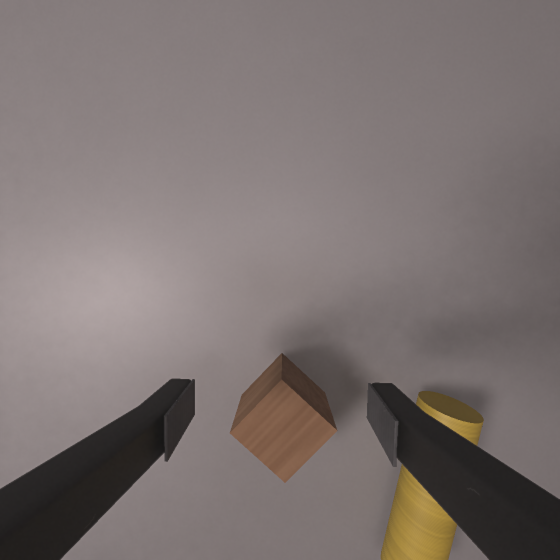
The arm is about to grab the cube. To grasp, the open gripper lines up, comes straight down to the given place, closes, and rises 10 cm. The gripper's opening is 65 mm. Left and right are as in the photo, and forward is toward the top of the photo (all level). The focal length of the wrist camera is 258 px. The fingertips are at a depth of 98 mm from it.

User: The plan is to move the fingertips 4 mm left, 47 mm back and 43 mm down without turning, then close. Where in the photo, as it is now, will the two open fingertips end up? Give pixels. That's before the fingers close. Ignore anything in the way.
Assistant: (216, 438) and (333, 440)

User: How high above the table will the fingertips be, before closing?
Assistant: 9 mm

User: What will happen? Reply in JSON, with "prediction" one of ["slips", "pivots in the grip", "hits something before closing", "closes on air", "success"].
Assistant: {"prediction": "slips"}
